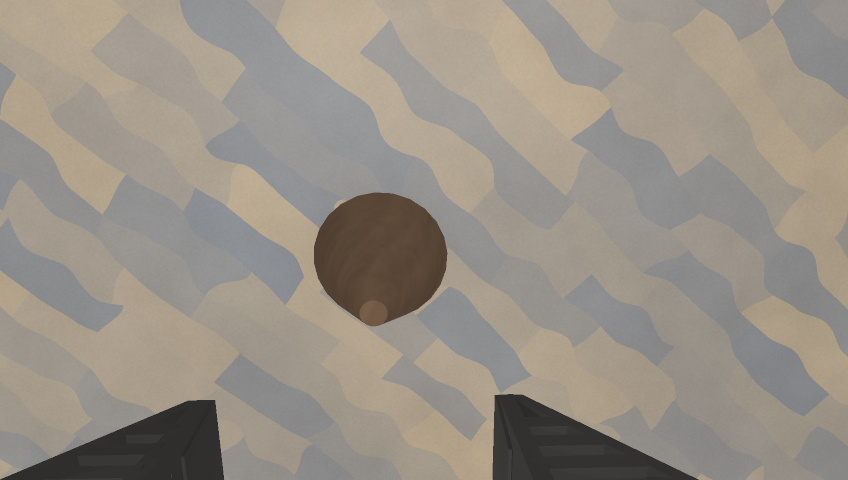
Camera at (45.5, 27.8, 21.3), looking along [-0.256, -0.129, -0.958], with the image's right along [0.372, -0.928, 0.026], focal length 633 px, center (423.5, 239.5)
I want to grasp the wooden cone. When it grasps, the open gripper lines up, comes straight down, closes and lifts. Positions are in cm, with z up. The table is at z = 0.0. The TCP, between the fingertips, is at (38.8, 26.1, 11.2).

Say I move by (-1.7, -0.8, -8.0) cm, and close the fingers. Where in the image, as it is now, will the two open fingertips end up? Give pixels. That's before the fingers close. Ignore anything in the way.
(300, 342) and (460, 339)

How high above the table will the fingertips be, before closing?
3.2 cm

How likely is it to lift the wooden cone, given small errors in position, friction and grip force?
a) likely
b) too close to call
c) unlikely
c

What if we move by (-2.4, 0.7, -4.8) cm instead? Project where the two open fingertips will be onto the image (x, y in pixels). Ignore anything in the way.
(220, 399) and (410, 395)

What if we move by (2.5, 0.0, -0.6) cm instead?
(269, 311) and (542, 307)
